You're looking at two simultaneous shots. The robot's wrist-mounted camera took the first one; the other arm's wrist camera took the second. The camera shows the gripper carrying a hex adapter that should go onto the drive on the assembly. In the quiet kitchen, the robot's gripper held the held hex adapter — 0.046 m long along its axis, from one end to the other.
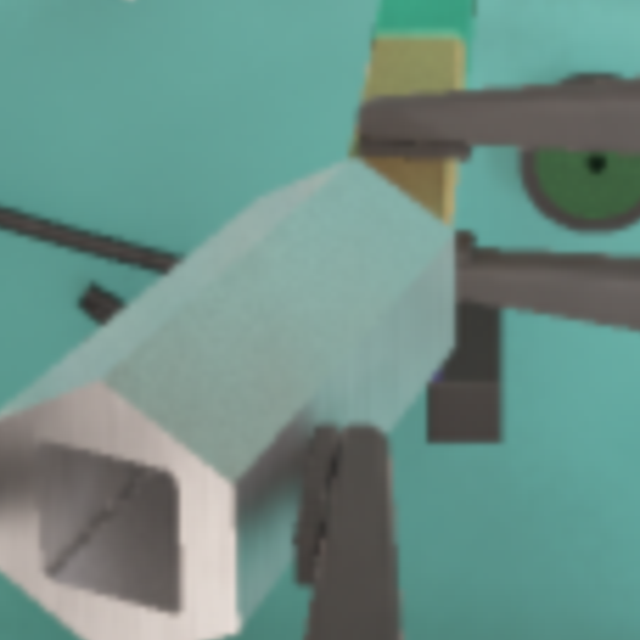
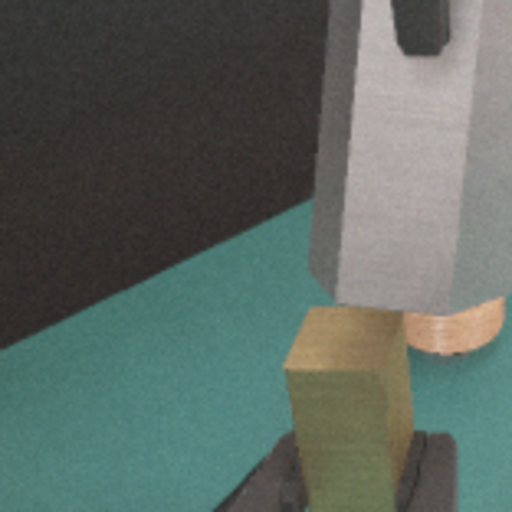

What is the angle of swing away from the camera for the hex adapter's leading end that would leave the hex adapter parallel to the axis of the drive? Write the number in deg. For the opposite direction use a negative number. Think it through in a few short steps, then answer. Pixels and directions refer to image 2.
If it were straight, the hex adapter would be seen about 55° from end-on
It's seen about 72° from end-on
Its rear end leans 72 - 55 = 17° away from the camera, so its leading end points towards the camera
=> 17
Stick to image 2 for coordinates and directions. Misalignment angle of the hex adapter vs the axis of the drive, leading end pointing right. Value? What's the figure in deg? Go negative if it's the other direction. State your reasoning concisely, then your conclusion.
Leading end at (409, 283)
20 mm back along its center line: (425, 129)
If it were straight, that would be at (396, 143)
The difference has a component of 32.3 px right
At about 8.39 px/mm, that's 32.3 / 8.39 = 3.8 mm
Its rear end leans asin(3.8 / 20) = 11° that way, so its leading end points left
=> -11
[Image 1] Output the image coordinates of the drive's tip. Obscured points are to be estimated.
(384, 297)
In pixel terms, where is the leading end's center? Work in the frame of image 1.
(357, 269)
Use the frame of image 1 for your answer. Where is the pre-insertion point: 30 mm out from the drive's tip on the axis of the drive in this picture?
(355, 482)
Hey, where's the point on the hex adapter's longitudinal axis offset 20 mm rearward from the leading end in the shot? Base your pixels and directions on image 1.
(267, 362)
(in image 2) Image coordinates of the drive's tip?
(346, 337)
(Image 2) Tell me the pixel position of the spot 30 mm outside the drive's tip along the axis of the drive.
(318, 128)
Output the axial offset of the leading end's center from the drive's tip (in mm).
7.2
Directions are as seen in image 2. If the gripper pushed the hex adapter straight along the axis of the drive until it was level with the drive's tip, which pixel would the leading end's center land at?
(413, 328)
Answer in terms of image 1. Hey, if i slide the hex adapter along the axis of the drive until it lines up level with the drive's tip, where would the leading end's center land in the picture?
(364, 232)
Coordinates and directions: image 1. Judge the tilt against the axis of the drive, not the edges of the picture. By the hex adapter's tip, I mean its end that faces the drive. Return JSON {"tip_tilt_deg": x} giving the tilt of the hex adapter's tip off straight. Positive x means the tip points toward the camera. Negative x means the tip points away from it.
{"tip_tilt_deg": -3}
